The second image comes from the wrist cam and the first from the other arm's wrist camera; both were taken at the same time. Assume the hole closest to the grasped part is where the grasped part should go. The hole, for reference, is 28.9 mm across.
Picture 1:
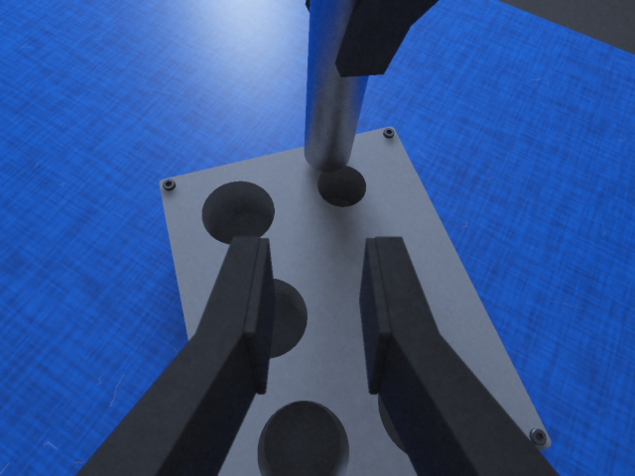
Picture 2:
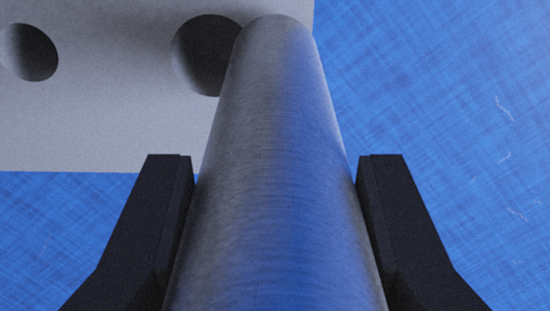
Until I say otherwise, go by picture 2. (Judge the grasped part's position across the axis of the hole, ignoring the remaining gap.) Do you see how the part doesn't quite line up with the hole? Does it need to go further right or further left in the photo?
It needs to go further left.
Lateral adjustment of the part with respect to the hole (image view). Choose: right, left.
Left
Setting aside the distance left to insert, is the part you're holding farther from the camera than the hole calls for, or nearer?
Nearer
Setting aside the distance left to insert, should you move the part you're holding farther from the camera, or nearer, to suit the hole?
Farther
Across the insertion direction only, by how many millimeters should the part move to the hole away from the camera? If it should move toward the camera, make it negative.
+5 mm
